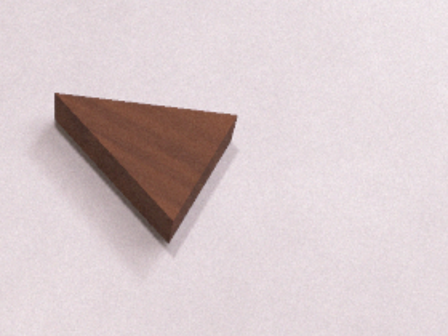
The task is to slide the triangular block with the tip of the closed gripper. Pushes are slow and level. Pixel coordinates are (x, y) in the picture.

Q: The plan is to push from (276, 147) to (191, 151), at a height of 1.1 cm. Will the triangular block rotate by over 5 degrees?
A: Yes
